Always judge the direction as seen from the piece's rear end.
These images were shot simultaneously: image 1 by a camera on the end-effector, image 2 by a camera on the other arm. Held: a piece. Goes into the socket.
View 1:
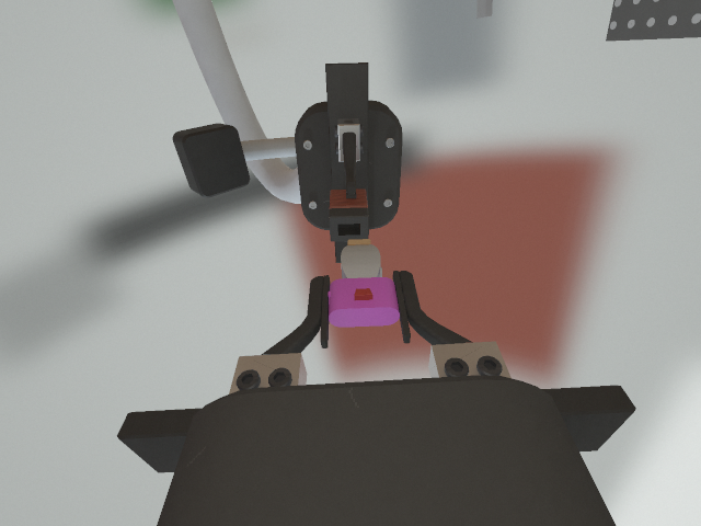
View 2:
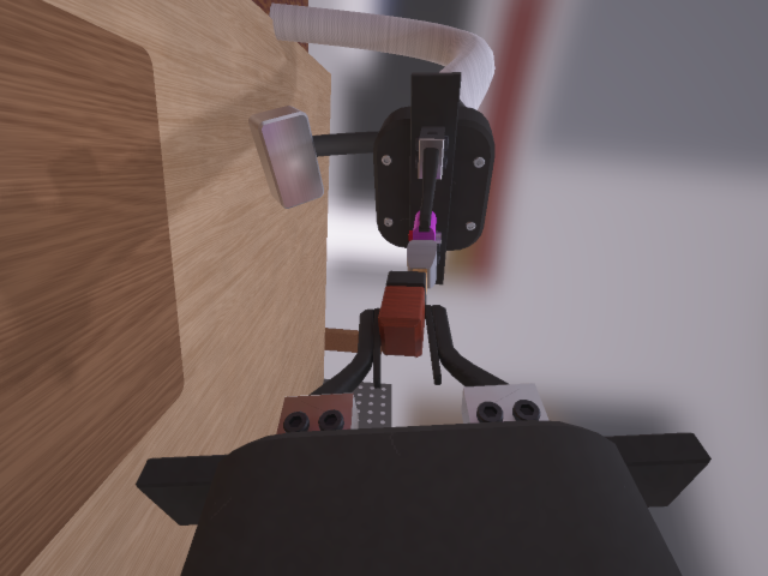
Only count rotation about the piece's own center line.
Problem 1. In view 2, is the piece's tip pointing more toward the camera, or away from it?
Toward

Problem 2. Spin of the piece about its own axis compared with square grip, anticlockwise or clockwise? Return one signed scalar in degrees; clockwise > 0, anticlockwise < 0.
+2.0

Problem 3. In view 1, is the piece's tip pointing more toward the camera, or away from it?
Away
